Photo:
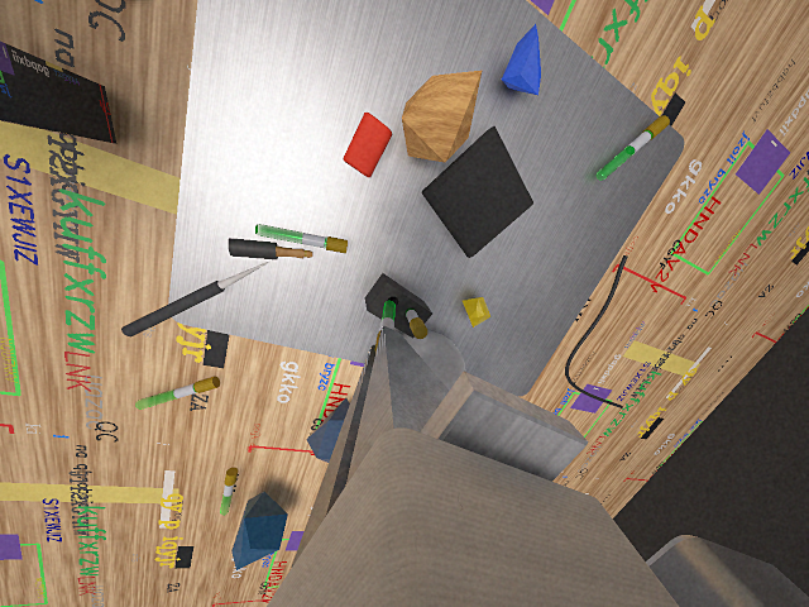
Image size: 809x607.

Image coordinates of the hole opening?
(392, 301)

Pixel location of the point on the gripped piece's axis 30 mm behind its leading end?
(387, 323)

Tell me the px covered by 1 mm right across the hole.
1.3

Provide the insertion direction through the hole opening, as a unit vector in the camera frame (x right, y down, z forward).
[-0.22, -0.42, 0.88]

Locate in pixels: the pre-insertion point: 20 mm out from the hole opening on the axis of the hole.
(397, 311)

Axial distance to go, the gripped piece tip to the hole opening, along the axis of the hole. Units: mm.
12 mm

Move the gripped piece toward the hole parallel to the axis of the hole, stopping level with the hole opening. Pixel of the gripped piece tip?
(387, 299)

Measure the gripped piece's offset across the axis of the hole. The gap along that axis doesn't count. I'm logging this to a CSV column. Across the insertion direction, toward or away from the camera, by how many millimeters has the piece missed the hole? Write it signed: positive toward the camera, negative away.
3

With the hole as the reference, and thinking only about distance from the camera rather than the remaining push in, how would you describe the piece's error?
Closer to the camera than the target

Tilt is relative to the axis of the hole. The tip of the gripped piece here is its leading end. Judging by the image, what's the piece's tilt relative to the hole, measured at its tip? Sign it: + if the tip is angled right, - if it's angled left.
10°

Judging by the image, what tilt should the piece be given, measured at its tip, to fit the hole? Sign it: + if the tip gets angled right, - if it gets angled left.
-10°

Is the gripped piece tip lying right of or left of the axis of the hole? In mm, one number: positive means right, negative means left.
-3

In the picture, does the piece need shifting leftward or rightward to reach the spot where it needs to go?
It needs shifting rightward.
